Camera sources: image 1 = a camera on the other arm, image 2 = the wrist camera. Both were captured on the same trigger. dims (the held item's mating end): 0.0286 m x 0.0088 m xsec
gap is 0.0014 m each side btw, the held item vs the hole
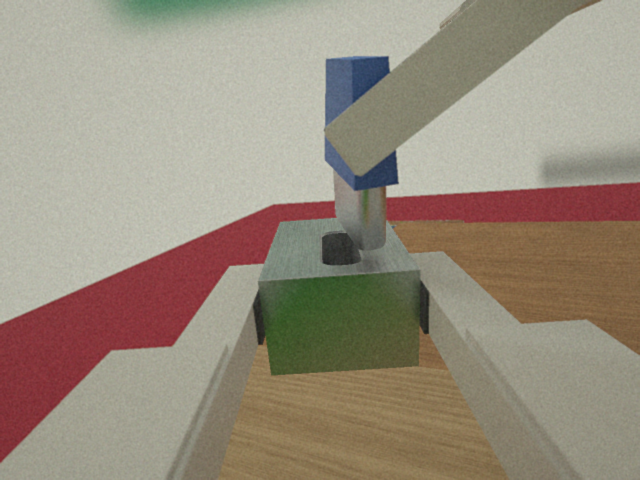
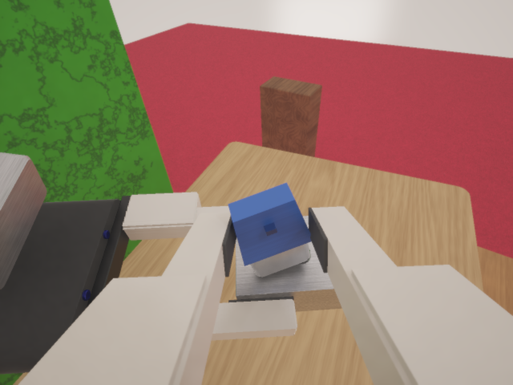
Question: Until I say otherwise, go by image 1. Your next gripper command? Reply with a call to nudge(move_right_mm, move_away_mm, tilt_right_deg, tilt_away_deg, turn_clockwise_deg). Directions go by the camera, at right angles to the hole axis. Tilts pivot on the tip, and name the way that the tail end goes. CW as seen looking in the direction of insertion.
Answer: nudge(-6.4, -1.1, 0, 10, 13)
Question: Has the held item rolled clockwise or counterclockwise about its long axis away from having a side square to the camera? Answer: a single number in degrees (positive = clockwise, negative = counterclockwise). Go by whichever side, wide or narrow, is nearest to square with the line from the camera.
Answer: -18
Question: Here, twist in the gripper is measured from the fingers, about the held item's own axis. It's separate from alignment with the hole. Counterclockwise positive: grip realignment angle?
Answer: -15°
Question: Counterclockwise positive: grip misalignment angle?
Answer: +15°
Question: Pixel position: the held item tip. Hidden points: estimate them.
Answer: (358, 229)
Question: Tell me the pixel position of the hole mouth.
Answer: (339, 245)
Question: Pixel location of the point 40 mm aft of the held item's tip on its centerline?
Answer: (355, 97)
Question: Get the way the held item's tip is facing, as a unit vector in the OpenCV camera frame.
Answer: [0.08, 0.88, 0.47]
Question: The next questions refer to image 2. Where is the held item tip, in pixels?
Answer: (281, 261)
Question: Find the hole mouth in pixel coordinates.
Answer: (279, 254)
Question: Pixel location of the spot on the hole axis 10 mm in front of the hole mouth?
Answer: (279, 244)
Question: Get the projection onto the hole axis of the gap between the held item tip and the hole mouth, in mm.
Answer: 5 mm
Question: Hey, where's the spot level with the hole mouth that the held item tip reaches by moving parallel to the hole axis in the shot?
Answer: (281, 265)
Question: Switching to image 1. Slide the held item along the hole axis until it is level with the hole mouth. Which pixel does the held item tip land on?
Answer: (359, 243)
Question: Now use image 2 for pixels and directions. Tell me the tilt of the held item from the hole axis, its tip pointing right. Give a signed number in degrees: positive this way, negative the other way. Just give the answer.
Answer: 10
